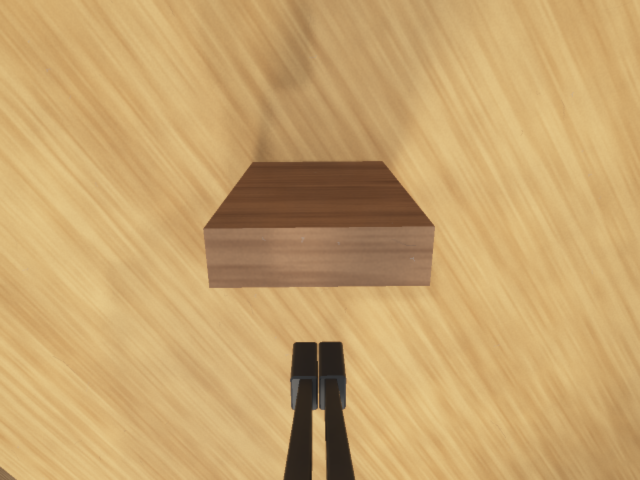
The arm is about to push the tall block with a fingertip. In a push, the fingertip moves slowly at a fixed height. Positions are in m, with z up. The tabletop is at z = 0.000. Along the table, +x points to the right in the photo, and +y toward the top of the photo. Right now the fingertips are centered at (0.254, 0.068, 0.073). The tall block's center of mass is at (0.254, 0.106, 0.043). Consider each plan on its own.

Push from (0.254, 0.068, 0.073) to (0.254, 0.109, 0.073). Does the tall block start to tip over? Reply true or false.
true

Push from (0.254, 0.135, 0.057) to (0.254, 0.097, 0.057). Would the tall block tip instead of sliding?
Yes.

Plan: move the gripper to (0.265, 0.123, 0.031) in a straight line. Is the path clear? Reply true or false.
false

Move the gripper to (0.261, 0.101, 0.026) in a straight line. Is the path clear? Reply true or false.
false

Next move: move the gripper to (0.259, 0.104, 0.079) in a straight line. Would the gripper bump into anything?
Yes.
